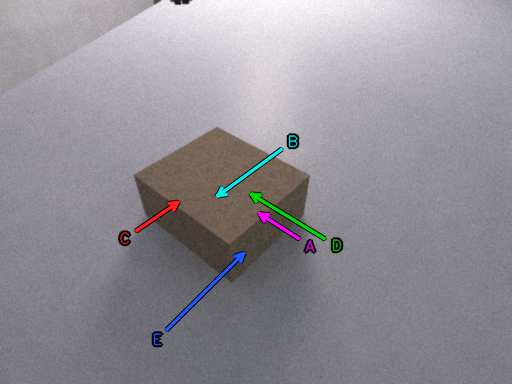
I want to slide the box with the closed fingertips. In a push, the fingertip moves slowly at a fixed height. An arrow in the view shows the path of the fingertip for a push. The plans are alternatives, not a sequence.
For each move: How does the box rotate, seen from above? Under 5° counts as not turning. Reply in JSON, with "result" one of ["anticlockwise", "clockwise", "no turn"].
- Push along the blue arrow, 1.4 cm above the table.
{"result": "anticlockwise"}
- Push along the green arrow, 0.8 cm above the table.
{"result": "anticlockwise"}
